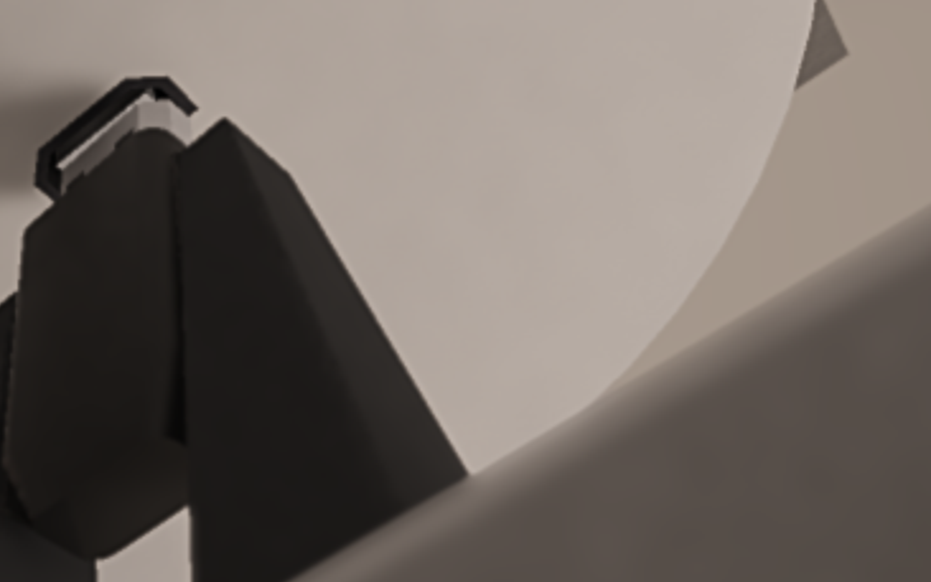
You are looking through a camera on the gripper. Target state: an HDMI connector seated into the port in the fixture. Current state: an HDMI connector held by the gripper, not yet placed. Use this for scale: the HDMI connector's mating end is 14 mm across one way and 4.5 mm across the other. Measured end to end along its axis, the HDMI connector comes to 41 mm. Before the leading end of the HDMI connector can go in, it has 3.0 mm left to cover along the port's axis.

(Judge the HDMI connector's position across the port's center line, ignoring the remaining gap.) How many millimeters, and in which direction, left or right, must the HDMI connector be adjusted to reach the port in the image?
0.8 mm, left

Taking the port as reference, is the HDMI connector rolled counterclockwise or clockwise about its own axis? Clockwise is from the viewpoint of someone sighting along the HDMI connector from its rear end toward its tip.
counterclockwise

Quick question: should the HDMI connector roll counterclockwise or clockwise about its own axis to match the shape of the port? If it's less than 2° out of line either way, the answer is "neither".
clockwise

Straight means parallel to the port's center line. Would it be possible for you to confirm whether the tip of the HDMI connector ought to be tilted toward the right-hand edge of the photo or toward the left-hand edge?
It ought to be tilted toward the left-hand edge.

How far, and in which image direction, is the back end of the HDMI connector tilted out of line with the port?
5° to the left

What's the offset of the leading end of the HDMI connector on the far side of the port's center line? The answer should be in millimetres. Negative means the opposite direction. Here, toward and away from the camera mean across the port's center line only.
-0.5

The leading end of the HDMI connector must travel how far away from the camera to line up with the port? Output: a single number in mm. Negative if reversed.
0.5

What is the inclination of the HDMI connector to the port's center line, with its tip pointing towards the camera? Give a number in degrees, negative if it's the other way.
0
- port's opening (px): (106, 138)
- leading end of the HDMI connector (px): (117, 149)
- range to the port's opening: 10.7 cm
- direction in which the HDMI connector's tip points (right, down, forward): [-0.05, -0.63, 0.77]
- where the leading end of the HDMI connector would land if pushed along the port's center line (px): (113, 132)
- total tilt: 5°
